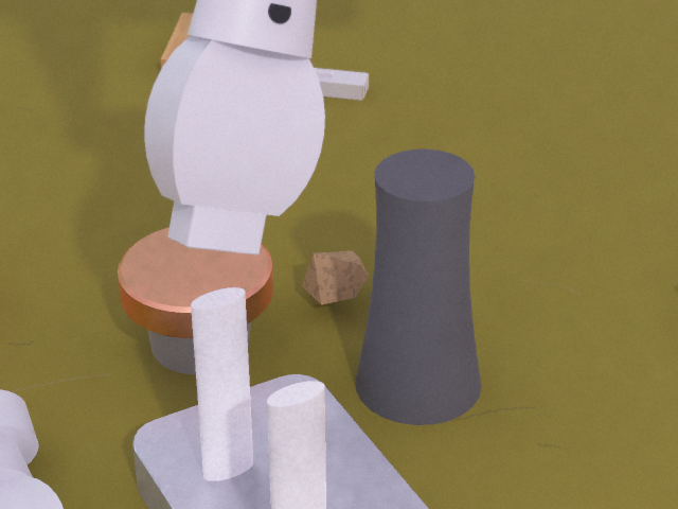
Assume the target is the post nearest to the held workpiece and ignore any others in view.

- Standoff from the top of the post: 0.0141 m
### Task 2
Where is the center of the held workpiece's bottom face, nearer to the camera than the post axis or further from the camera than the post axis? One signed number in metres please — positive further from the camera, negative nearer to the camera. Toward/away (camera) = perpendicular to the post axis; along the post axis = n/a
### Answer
-0.0018
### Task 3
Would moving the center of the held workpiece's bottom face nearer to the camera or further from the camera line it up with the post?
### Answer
Further
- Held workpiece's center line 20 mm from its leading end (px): (231, 148)
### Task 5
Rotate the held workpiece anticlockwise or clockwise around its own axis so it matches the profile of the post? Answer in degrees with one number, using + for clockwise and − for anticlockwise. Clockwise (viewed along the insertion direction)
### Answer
0
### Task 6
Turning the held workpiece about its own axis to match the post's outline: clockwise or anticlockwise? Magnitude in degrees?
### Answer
0°
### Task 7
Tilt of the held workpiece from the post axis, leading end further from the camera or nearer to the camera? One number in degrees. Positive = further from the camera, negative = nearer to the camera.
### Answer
-26
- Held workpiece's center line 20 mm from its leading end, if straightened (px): (207, 160)
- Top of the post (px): (218, 298)
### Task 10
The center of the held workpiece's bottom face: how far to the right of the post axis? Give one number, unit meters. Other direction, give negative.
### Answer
-0.0003
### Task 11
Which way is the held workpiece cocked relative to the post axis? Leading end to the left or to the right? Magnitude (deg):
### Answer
Left, 14°
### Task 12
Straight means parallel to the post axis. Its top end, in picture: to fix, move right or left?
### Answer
left
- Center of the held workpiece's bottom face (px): (213, 246)
